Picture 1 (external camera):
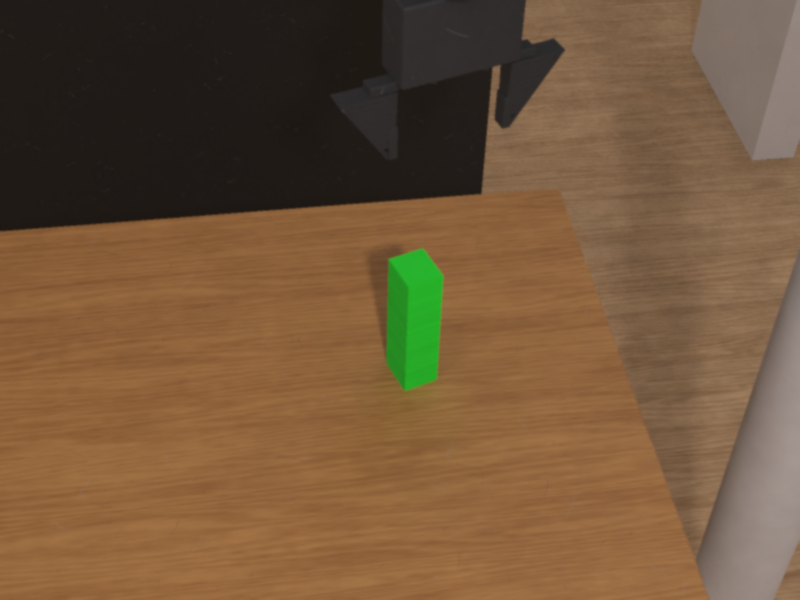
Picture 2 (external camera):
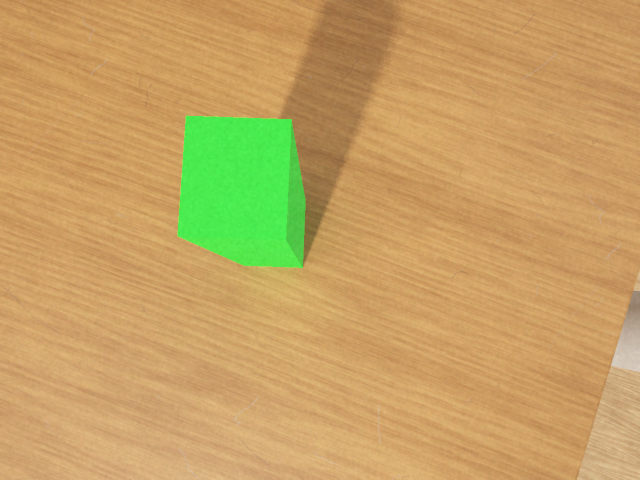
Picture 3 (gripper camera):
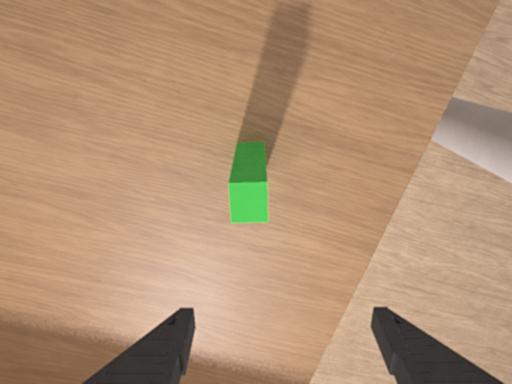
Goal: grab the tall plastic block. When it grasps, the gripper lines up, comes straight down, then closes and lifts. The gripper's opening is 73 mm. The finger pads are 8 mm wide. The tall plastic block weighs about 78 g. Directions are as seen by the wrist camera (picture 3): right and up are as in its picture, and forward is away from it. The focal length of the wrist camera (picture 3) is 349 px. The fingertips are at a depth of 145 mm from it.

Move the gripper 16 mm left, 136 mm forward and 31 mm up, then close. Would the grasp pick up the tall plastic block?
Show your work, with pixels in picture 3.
Open fingertips: (205, 218) and (295, 217)
Their height above the table: 76 mm
Way in: clear.
Between the pads: nothing. They close 8 mm to the side of it.
Answer: No.

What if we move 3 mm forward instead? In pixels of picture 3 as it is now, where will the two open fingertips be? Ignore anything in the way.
(196, 314) and (368, 314)

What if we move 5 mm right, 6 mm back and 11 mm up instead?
(205, 295) and (388, 294)

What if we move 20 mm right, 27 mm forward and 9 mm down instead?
(245, 316) and (393, 316)

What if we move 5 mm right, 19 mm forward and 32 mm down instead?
(213, 370) and (369, 369)
